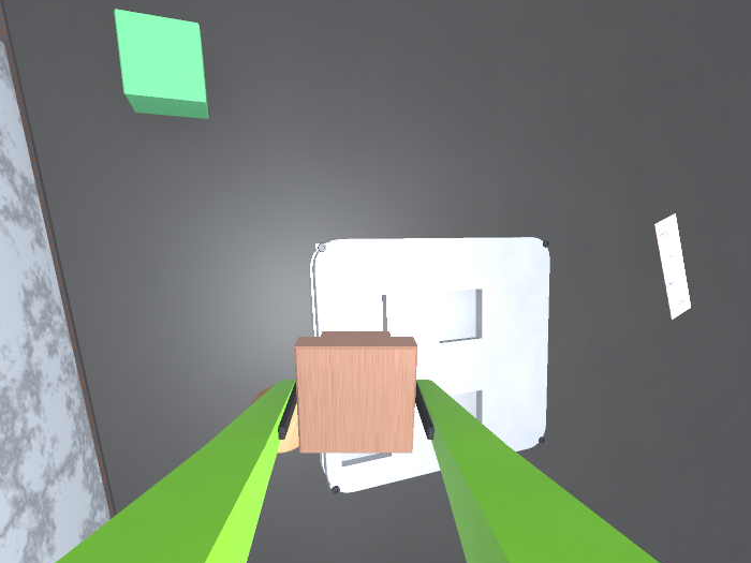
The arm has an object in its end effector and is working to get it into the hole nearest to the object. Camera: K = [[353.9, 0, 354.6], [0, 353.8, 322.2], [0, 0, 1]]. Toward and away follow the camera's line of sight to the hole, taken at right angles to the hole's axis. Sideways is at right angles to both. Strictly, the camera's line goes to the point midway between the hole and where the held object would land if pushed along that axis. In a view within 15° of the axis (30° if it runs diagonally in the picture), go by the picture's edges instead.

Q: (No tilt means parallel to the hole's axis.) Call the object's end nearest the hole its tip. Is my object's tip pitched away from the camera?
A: Yes.

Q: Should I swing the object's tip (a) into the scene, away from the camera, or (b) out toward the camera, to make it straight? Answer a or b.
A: b

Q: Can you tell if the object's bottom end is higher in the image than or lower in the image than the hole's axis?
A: Lower

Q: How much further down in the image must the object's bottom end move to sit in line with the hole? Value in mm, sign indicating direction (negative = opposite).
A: -22

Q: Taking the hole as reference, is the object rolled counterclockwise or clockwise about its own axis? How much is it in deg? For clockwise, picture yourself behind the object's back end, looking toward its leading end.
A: Clockwise, 1 deg

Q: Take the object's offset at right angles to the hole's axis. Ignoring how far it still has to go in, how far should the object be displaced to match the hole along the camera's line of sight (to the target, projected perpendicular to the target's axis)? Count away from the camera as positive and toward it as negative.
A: +12 mm
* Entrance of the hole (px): [361, 324]
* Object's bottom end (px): [355, 362]
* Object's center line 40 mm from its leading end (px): [355, 397]
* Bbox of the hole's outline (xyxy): [332, 294, 388, 355]
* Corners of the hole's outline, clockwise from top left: [332, 298], [386, 294], [388, 349], [335, 355]
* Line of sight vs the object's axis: 22 deg
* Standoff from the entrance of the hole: 49 mm
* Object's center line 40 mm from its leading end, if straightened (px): [385, 381]
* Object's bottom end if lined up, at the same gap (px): [391, 334]
